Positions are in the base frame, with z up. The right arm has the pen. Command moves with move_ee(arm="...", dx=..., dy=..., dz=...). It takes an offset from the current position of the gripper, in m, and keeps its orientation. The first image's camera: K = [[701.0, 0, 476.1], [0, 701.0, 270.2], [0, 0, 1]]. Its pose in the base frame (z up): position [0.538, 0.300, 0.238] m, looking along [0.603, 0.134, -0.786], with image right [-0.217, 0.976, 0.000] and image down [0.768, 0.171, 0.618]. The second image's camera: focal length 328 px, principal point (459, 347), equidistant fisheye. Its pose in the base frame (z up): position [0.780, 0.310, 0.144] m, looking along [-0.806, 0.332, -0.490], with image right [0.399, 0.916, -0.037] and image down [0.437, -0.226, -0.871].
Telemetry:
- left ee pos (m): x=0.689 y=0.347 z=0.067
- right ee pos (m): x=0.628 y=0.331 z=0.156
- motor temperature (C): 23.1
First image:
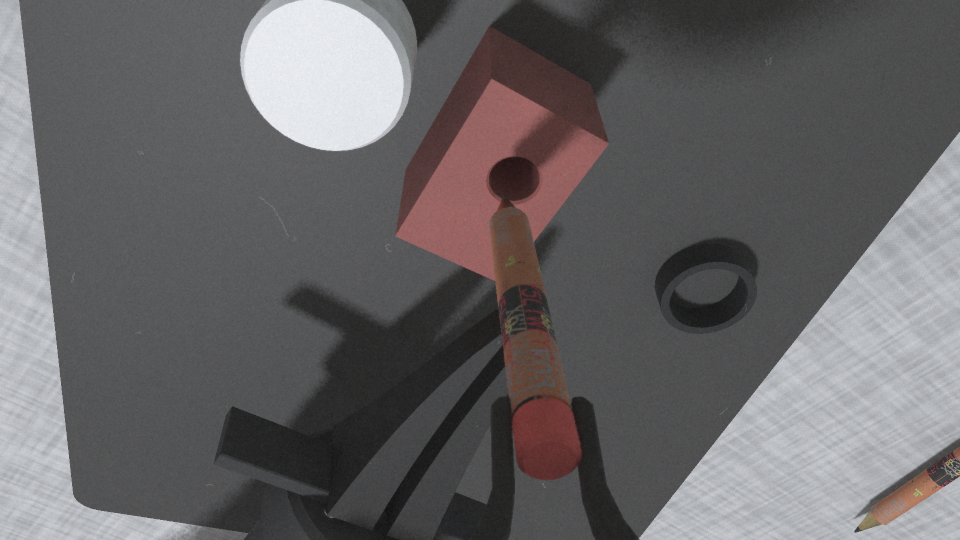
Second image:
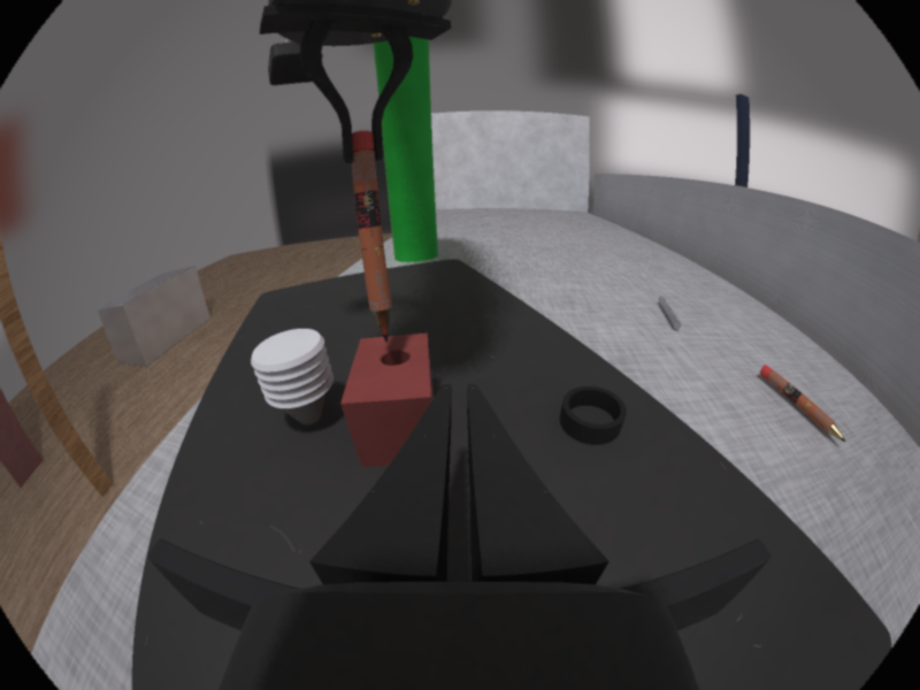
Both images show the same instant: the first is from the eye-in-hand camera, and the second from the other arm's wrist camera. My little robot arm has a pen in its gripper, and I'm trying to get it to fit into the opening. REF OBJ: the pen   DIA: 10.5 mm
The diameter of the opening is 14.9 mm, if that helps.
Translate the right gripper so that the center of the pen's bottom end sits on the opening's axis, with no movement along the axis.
move_ee(arm="right", dx=-0.001, dy=0.003, dz=0.000)
